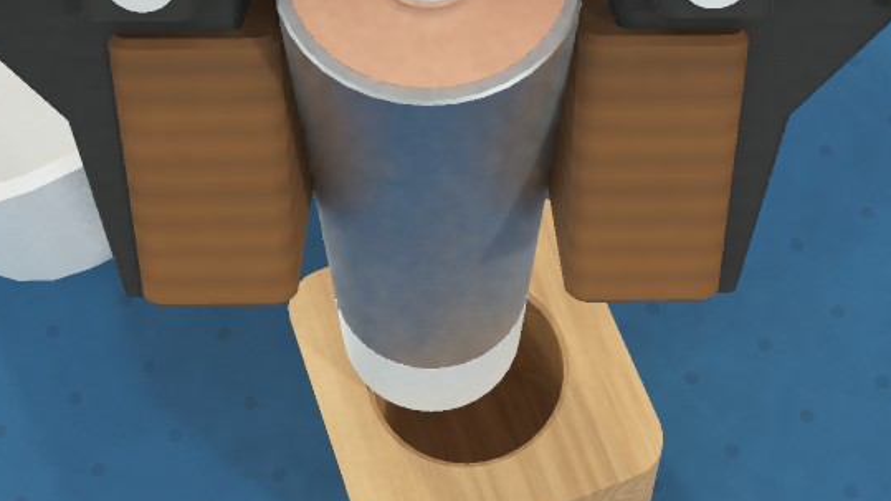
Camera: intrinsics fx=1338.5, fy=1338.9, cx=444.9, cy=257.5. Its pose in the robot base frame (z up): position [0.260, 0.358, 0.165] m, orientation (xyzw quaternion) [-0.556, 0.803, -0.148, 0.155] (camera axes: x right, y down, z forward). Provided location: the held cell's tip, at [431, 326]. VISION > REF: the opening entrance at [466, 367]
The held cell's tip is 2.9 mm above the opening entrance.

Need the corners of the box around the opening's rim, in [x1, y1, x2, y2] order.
[371, 279, 563, 461]
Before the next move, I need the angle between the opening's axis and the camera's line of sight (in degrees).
20°
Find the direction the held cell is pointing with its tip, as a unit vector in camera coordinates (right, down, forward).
[-0.01, 0.37, 0.93]
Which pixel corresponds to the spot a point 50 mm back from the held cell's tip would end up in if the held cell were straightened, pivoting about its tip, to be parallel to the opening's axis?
[364, 63]
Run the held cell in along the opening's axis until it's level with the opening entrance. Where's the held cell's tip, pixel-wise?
[434, 336]
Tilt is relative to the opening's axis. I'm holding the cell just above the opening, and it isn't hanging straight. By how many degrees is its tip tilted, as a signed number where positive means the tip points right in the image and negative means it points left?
-5°
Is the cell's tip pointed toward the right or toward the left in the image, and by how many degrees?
Toward the left, 5°
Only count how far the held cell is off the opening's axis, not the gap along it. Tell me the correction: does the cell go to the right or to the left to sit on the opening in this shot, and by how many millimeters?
To the right, 3 millimeters
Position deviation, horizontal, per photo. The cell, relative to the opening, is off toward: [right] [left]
Left
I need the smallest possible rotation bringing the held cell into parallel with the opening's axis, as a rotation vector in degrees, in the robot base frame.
[-4, 4, 0]
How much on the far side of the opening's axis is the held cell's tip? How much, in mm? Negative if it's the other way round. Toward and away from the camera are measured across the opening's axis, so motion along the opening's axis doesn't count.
4
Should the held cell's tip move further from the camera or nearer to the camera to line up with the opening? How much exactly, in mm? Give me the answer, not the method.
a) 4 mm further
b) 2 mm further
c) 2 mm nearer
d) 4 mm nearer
d
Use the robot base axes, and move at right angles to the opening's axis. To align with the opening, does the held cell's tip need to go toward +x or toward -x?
-x
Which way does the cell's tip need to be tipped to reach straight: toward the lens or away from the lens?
Toward the lens, by 4°.
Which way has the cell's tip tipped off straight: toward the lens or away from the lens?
Away from the lens, by 4°.
